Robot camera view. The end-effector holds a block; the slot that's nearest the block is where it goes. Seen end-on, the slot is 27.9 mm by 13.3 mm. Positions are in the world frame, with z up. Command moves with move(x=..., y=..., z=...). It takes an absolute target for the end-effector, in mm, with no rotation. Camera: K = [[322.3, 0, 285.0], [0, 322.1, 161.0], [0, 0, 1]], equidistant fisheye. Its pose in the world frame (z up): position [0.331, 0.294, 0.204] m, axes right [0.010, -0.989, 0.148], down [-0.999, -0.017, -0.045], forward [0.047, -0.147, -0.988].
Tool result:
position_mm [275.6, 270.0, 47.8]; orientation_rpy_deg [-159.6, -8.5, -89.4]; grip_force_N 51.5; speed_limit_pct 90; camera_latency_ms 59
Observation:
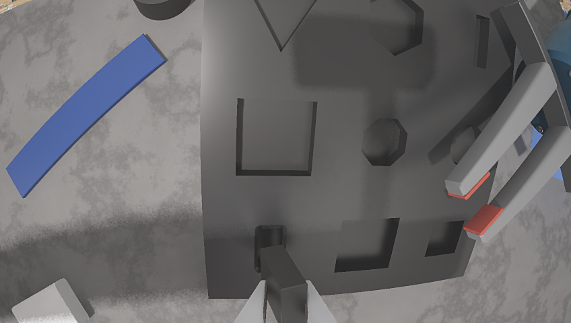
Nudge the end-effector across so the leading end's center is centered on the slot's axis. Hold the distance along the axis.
move(x=281.0, y=270.4, z=49.8)
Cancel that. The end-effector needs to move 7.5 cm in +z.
move(x=275.6, y=270.0, z=122.8)
